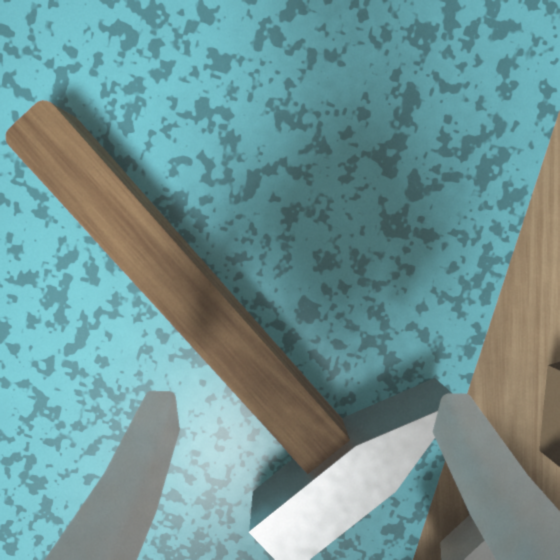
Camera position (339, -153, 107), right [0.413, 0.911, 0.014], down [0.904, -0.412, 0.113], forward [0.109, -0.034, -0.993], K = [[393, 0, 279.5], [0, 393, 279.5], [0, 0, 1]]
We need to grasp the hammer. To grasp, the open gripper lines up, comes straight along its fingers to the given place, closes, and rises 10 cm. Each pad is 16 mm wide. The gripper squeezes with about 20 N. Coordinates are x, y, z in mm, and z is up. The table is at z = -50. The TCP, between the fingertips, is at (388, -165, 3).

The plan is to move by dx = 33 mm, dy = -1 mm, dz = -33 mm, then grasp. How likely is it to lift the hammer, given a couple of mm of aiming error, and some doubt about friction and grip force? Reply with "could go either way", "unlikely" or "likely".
could go either way
